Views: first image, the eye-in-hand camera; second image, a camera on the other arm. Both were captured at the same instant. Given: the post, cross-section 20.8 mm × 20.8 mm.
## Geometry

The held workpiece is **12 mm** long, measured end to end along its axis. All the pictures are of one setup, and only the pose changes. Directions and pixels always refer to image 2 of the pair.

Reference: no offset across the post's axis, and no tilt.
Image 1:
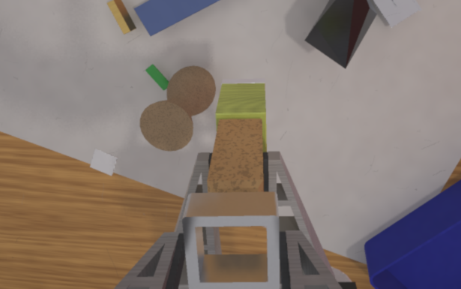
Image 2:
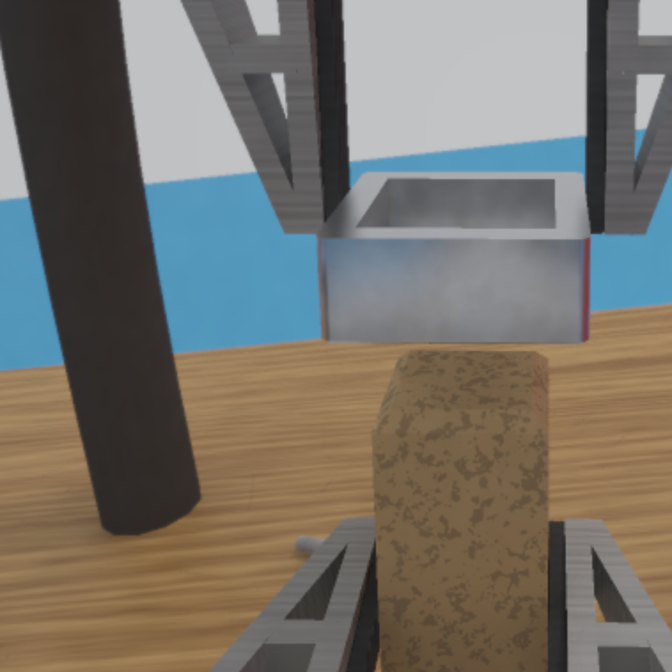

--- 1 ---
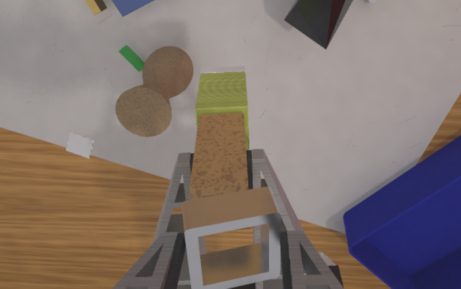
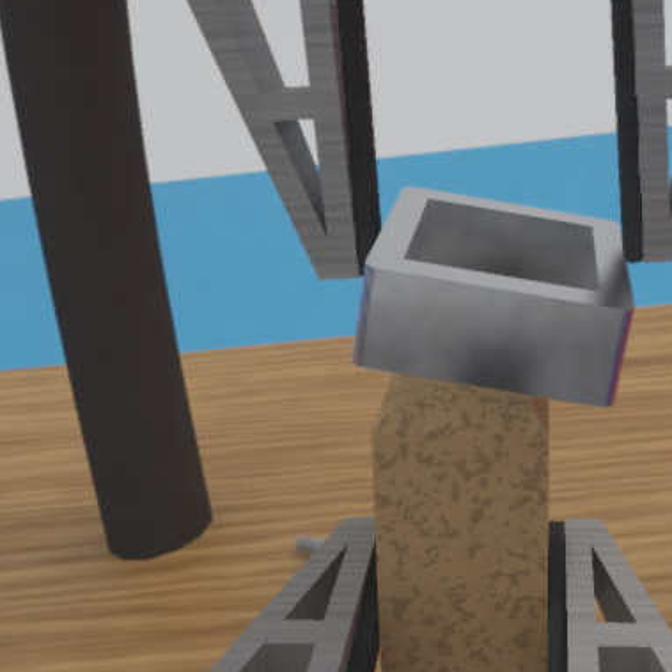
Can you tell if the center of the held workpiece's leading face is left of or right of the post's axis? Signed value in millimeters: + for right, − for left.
3.1
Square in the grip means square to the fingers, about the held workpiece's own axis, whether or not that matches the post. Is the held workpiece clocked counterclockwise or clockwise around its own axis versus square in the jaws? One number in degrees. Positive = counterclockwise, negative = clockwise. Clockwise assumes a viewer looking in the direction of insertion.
0
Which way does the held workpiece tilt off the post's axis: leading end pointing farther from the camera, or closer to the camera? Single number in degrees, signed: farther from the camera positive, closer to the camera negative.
3

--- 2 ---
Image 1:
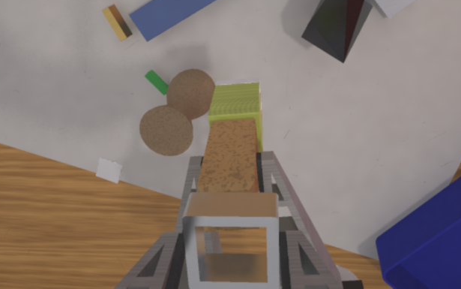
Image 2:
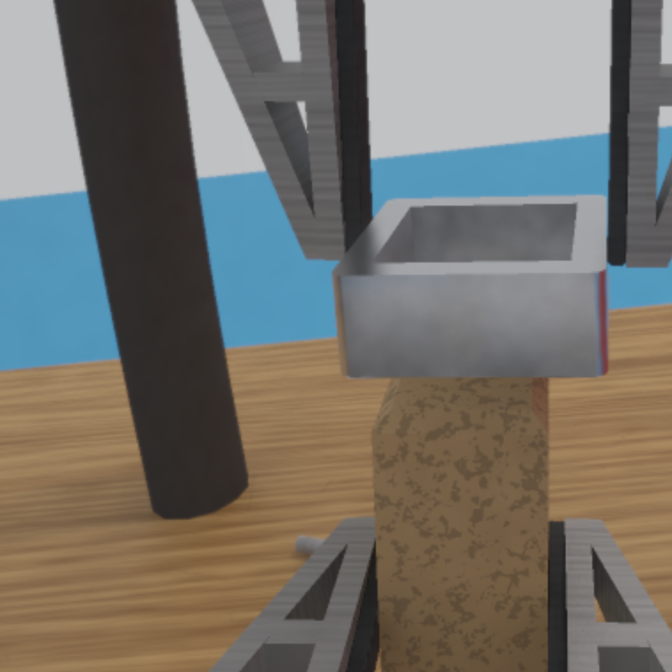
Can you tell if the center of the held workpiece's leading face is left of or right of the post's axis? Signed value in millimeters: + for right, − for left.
2.8
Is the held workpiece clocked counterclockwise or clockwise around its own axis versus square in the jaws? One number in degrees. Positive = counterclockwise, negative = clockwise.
0
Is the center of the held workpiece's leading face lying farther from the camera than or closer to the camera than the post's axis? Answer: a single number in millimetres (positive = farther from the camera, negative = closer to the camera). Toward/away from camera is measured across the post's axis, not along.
-1.4
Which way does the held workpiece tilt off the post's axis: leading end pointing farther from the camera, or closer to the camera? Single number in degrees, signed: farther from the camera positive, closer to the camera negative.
0

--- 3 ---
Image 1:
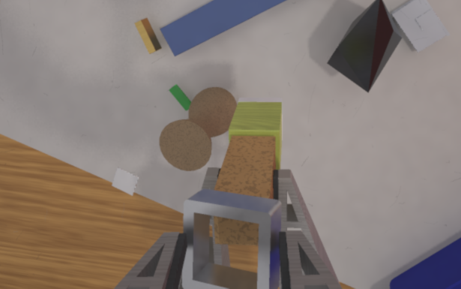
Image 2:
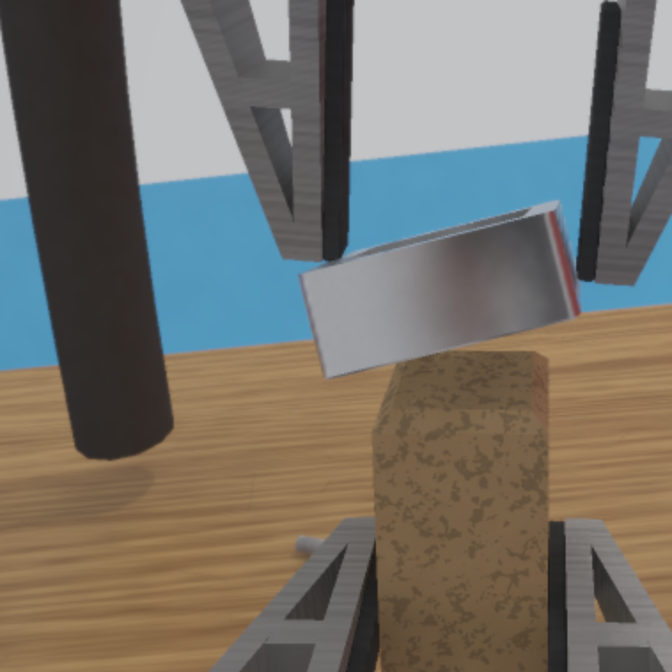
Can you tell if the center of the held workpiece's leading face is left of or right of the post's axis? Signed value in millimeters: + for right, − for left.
0.0
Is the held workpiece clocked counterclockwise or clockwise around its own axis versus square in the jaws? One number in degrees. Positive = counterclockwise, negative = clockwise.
-3
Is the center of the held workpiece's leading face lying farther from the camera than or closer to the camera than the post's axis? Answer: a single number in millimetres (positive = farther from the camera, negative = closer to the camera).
0.0
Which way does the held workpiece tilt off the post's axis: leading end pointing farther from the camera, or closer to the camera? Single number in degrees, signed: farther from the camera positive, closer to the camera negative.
-15
